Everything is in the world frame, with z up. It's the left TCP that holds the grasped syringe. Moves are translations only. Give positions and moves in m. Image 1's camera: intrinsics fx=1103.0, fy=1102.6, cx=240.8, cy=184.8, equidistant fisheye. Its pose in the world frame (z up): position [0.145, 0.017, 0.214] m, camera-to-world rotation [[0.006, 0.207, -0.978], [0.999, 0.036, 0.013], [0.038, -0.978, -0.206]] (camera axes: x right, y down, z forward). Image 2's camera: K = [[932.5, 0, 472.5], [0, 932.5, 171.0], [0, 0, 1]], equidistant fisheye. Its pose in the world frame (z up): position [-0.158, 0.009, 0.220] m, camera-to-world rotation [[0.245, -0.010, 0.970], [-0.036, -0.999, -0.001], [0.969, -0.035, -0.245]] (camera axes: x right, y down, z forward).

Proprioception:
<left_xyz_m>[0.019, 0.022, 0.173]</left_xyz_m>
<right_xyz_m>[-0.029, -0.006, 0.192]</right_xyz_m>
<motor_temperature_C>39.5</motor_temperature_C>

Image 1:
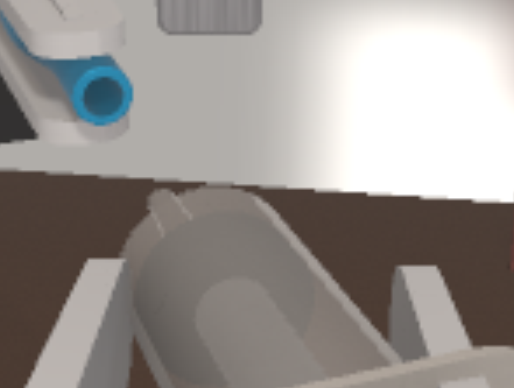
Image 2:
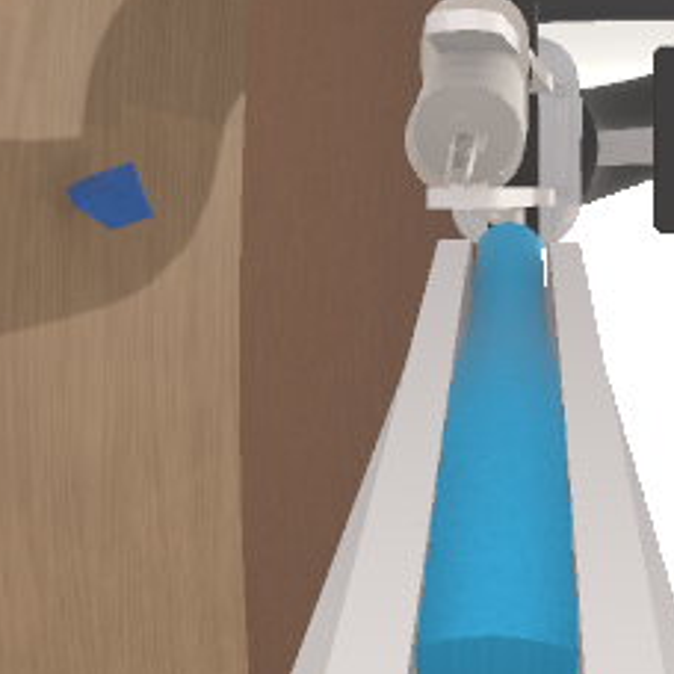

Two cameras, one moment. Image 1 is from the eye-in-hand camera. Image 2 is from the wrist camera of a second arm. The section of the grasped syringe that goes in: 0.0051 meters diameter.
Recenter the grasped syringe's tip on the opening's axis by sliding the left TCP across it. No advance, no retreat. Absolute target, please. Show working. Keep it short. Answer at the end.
Now at [0.019, 0.022, 0.173]
Move by [0.003, -0.004, 0.008]
x: 0.019 + 0.003 = 0.022
y: 0.022 - 0.004 = 0.018
z: 0.173 + 0.008 = 0.181
Answer: [0.022, 0.018, 0.181]
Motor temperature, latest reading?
39.5 C
